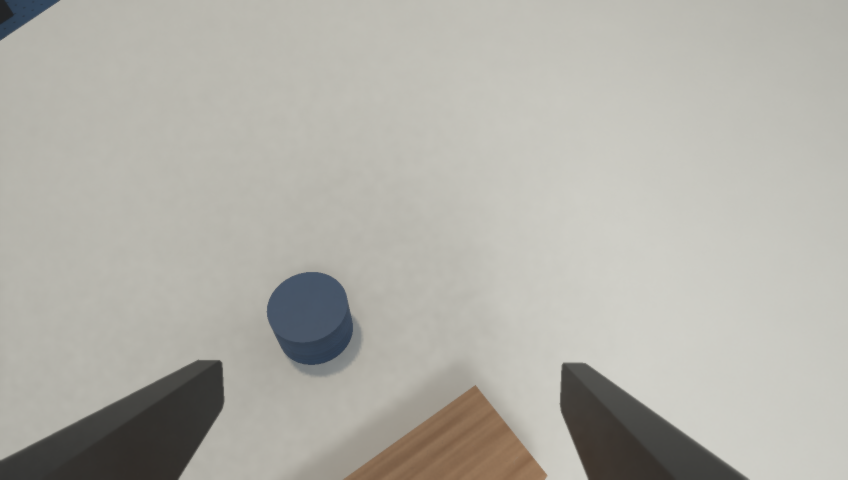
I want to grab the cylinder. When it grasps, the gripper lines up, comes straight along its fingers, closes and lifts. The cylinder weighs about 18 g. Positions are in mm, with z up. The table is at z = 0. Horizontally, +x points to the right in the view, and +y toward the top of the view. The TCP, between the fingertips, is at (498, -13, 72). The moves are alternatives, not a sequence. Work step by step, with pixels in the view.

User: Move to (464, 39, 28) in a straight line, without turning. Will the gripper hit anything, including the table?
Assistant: Path of the gripper's tip: (391, 383) to (319, 303)
Height above the table: 72 mm to 28 mm
Nothing is in the way.
Answer: No.

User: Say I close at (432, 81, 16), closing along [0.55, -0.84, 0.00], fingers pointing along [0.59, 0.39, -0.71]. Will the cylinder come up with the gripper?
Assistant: Open fingertips: (227, 173) and (312, 314)
Their height above the table: 16 mm
Way in: a finger hits the cylinder at (282, 333).
Answer: No.

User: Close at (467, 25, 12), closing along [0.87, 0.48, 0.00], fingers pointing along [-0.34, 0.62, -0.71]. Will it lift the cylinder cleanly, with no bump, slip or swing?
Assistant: Open fingertips: (212, 408) and (429, 302)
Their height above the table: 12 mm
Way in: clear.
The fingers overlap it by 5 mm from their tips.
They only catch its edge, so the first finger pushes it aside.
Answer: No.

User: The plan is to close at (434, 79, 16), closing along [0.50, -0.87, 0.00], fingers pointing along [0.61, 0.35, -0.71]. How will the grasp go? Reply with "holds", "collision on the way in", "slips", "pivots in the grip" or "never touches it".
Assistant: Open fingertips: (233, 175) and (308, 323)
Their height above the table: 16 mm
Way in: a finger hits the cylinder at (275, 331).
Answer: collision on the way in

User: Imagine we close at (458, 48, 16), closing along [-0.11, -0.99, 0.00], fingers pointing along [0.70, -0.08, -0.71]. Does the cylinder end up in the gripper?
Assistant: Open fingertips: (282, 409) and (335, 212)
Their height above the table: 16 mm
Way in: clear.
The fingers overlap it by 16 mm from their tips.
Width at the pads: 33 mm
Once gripped, the pads press on it head-on.
Weight: about 18 g
Center of mass: (311, 318)
The pads can hold that.
Answer: Yes.

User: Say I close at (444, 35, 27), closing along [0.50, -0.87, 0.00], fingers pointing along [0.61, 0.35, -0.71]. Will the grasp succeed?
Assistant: Open fingertips: (230, 230) and (318, 417)
Their height above the table: 27 mm
Way in: clear.
Between the pads: nothing. They close 2 mm short of it.
Answer: No

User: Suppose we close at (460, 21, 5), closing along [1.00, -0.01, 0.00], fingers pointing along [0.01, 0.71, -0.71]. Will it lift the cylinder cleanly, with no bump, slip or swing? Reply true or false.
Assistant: Open fingertips: (197, 366) and (427, 368)
Their height above the table: 5 mm
Way in: a finger hits the bar at (441, 409).
Answer: false
